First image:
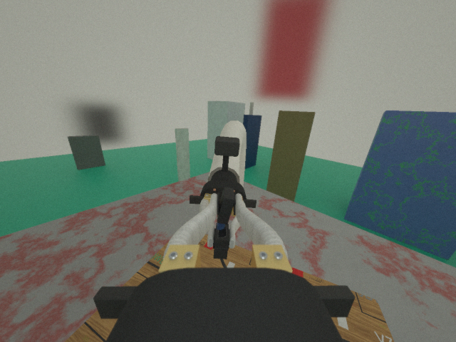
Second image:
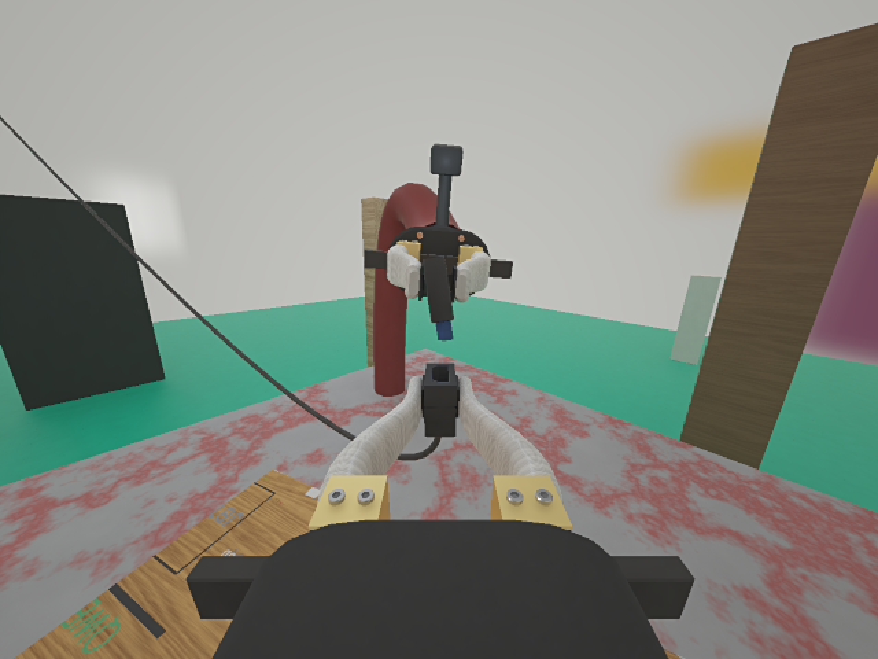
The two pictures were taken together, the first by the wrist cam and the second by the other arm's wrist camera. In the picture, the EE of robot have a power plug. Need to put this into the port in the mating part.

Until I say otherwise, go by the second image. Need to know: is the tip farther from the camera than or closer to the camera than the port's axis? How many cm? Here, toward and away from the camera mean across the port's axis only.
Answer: farther, 0.8 cm
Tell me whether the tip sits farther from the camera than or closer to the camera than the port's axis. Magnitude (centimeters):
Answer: farther, 0.8 cm
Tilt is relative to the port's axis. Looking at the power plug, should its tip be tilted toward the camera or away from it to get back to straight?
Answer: away
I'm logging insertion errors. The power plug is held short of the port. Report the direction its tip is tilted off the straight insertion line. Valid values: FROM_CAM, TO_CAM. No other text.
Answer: TO_CAM
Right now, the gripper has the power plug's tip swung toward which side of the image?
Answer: Right
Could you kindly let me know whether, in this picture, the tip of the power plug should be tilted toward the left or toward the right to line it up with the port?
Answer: The tip should be tilted toward the left.
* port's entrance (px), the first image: (222, 231)
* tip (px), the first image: (220, 223)
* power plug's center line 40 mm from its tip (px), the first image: (228, 194)
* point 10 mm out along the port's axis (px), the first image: (222, 224)
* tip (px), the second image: (445, 336)
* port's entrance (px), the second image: (440, 373)
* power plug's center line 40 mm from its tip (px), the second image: (434, 262)
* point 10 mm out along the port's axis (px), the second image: (440, 356)
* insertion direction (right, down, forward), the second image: [0.00, 0.96, 0.27]
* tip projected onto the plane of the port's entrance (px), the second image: (445, 367)
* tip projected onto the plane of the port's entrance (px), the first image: (219, 236)
